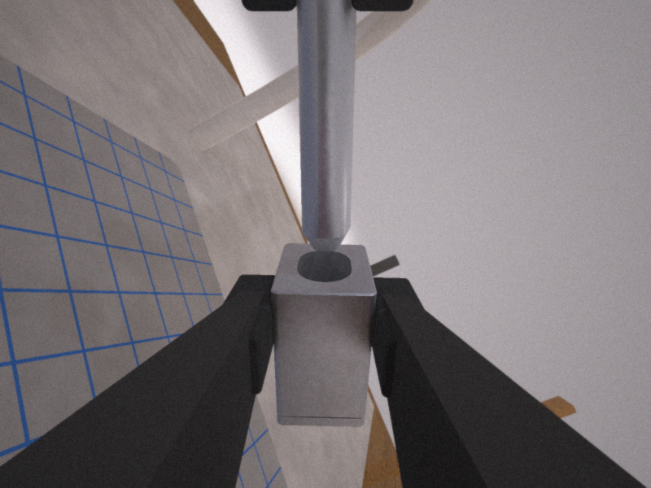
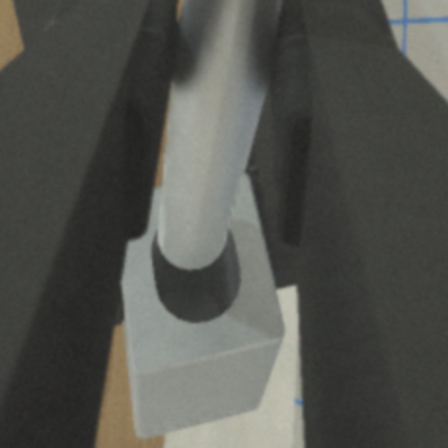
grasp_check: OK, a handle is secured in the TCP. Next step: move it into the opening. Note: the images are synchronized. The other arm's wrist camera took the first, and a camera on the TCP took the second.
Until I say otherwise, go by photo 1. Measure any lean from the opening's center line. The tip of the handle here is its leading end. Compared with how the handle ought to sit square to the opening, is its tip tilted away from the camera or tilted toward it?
Toward it

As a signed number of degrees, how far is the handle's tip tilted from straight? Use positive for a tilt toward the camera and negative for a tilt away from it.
+3°

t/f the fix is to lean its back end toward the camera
true

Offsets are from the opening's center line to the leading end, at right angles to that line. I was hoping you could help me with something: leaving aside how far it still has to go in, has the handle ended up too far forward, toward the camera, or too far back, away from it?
forward

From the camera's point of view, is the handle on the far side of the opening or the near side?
The near side

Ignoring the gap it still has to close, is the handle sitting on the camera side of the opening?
Yes

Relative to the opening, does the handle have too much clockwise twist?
Yes.

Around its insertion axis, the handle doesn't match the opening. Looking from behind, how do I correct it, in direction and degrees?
Counter-clockwise by 14°

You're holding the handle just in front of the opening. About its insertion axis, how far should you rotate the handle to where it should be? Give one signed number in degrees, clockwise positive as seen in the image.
-14°
